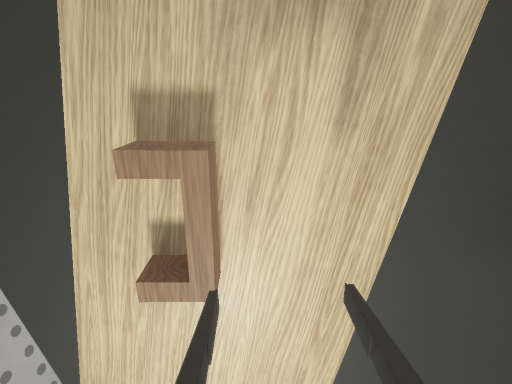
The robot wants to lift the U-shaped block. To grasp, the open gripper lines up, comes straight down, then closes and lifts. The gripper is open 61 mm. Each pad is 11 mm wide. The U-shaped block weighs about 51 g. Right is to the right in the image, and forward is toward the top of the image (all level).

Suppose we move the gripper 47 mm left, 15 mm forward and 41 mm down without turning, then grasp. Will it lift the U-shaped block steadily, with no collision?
Yes

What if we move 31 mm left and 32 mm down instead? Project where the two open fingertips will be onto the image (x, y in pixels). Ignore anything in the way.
(173, 260) and (274, 255)

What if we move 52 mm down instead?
(227, 242) and (318, 238)
